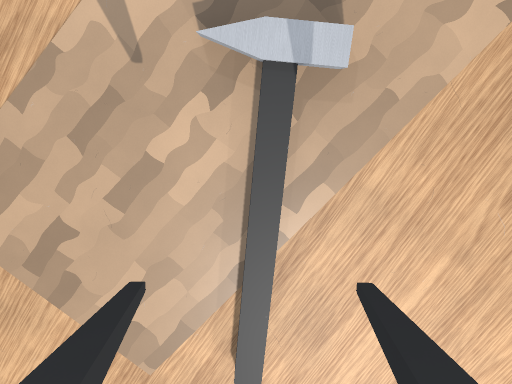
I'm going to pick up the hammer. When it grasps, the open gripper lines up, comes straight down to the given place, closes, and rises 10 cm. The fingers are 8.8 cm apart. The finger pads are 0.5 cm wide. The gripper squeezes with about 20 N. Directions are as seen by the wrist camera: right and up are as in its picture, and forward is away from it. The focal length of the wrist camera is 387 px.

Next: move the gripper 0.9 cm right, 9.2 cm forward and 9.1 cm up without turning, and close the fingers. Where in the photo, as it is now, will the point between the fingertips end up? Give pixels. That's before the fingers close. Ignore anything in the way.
[266, 113]

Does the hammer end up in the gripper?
Yes.

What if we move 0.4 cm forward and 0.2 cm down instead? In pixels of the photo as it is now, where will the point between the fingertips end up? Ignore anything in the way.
[251, 289]

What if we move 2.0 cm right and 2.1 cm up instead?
[298, 234]
